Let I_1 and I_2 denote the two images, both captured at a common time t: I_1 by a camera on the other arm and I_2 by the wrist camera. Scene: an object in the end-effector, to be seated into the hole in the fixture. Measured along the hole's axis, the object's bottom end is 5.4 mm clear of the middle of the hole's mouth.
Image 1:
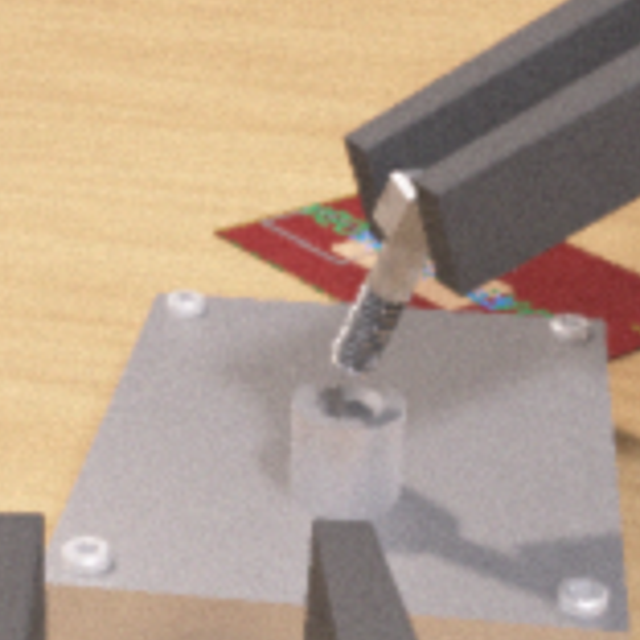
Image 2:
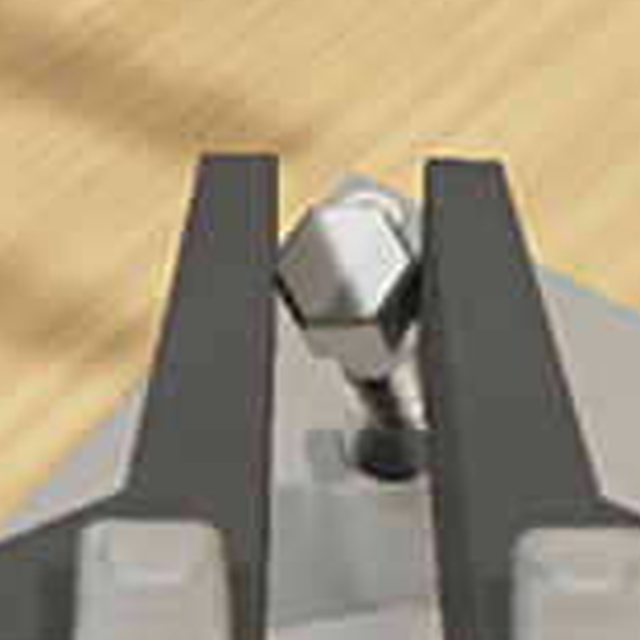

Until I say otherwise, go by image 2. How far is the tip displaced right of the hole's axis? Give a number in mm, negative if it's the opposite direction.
-0.1
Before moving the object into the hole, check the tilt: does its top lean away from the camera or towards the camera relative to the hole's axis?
Towards
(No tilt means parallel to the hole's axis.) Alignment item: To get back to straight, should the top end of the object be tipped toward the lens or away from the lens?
The top end should be tipped 18° away from the lens.
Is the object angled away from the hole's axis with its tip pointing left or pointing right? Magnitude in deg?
10° right
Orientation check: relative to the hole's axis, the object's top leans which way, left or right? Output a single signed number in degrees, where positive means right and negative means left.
-10
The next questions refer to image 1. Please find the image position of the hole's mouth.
(349, 402)
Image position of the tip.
(351, 363)
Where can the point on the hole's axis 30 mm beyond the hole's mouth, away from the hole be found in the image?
(362, 167)
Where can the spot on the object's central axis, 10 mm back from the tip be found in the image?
(385, 294)
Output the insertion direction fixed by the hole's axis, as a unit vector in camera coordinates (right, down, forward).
[0.00, 0.80, 0.60]
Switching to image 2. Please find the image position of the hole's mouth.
(392, 440)
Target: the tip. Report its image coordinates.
(395, 398)
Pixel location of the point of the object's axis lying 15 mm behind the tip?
(363, 318)
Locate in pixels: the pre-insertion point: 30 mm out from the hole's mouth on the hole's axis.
(412, 170)
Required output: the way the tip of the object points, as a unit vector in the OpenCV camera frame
[0.16, 0.39, 0.91]
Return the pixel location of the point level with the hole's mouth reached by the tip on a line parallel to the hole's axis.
(391, 441)
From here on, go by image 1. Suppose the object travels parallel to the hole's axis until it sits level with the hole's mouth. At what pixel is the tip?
(349, 403)
